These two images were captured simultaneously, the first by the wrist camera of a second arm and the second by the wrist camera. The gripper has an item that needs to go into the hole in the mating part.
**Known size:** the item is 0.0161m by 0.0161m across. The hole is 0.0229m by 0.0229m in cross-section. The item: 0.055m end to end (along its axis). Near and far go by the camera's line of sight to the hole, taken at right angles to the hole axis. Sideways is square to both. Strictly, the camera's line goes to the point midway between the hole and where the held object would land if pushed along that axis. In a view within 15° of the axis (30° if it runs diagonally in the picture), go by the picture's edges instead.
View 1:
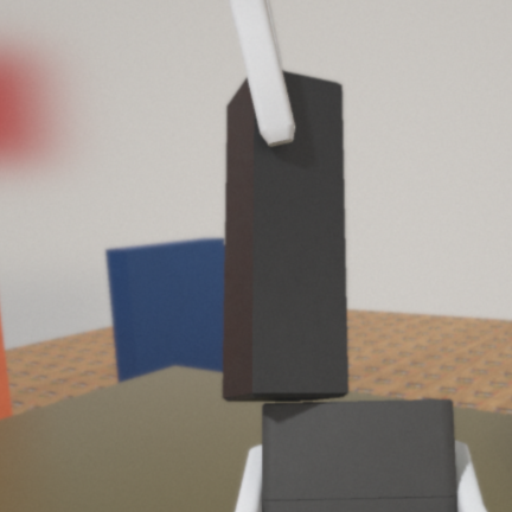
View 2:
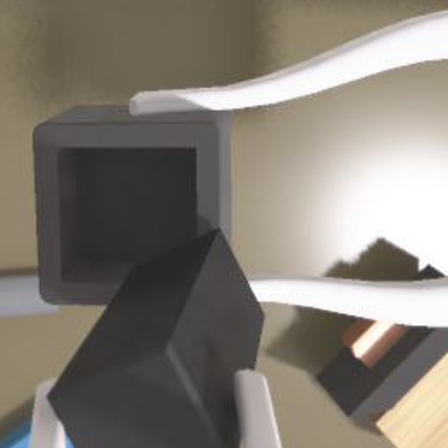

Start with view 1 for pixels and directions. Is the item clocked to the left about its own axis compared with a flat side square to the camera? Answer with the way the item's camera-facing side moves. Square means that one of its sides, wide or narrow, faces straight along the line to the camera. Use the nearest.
no
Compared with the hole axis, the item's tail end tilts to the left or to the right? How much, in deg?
0°
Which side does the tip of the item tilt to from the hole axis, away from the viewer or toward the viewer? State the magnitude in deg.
2° toward
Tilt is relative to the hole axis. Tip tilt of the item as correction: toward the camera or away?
As correction, the tip should be tilted 2° away from the camera.
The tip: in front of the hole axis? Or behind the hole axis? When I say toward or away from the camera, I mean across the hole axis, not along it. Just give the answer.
in front
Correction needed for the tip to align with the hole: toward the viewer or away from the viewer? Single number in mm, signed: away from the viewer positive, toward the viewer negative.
11.0
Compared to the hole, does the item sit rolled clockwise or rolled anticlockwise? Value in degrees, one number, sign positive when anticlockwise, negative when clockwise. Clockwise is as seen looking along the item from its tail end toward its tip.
27
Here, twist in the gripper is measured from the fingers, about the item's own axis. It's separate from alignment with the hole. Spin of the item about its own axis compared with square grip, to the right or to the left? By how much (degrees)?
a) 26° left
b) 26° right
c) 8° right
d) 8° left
b
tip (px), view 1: [283, 399]
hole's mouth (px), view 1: [357, 401]
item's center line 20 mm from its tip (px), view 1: [283, 280]
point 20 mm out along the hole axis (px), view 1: [355, 291]
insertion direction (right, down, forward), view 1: [0.02, 0.99, -0.17]
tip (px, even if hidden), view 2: [199, 290]
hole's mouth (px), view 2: [127, 216]
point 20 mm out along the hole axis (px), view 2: [105, 247]
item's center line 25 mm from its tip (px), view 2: [177, 342]
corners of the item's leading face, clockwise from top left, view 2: [139, 269], [218, 231], [259, 311], [180, 346]
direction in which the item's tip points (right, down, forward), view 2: [0.18, -0.17, 0.97]
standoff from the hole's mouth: 0.4 mm
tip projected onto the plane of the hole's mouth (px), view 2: [199, 289]
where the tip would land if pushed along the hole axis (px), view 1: [283, 402]
